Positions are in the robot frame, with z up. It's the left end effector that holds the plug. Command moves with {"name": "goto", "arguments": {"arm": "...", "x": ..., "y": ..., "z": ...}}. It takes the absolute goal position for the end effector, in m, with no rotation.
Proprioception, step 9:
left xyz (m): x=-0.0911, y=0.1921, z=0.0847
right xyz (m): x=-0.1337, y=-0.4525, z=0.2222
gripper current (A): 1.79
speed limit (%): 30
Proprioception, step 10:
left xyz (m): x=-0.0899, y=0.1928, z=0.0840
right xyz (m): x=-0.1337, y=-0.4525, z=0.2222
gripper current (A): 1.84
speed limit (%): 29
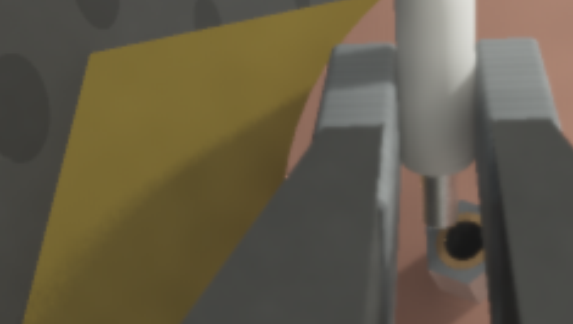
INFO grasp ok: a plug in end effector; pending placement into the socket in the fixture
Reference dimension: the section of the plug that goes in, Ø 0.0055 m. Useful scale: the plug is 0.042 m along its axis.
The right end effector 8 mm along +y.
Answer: {"name": "goto", "arguments": {"arm": "right", "x": -0.1337, "y": -0.4445, "z": 0.2222}}
